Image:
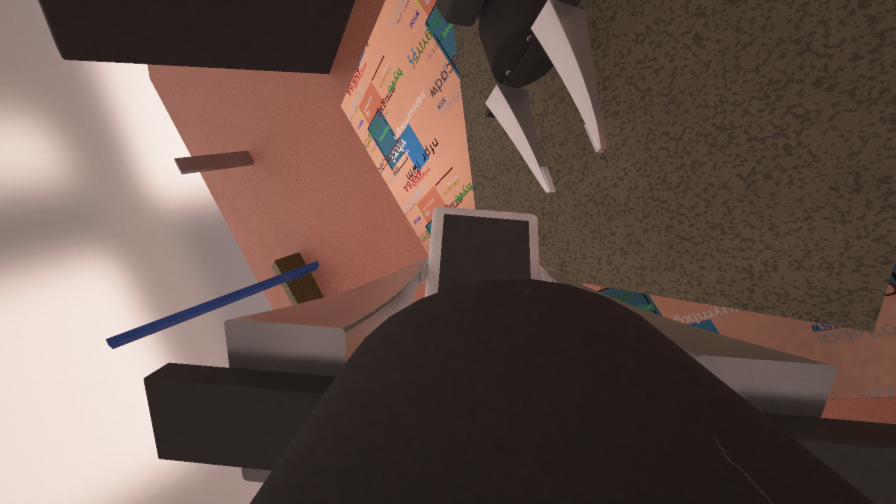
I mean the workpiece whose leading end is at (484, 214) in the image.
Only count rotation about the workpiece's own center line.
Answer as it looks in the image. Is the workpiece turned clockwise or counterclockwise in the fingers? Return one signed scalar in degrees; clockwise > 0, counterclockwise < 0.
5
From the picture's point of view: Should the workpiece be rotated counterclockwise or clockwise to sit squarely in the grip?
Counterclockwise
